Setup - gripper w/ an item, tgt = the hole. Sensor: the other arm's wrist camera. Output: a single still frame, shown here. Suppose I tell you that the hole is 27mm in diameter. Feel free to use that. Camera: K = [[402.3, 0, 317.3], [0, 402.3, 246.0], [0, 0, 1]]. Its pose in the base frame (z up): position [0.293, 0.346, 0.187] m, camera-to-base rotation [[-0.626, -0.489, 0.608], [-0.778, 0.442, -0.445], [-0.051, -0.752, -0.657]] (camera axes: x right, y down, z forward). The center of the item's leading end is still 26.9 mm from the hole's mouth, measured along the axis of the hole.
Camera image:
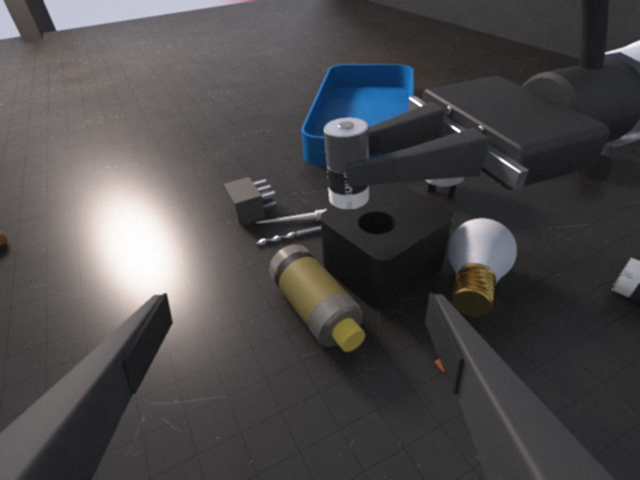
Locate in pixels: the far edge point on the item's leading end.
(349, 187)
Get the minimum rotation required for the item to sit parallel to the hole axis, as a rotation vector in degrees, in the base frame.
[1, -2, 0]
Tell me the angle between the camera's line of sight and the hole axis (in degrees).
52.2
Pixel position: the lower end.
(349, 198)
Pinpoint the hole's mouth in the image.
(376, 222)
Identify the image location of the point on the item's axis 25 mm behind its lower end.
(347, 164)
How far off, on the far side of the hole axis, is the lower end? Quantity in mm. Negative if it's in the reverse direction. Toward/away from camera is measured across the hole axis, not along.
-9.2
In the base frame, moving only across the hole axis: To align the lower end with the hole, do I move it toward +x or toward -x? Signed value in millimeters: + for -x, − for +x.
7.1
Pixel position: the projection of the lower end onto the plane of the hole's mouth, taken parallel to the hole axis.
(349, 229)
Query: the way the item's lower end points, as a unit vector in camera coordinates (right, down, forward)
[0.09, 0.76, 0.65]
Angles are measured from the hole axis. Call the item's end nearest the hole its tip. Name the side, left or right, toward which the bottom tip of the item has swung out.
right
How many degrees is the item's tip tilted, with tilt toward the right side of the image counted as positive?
2.0°
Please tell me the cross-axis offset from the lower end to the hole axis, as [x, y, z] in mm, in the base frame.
[-7.1, -20.2, 0.0]
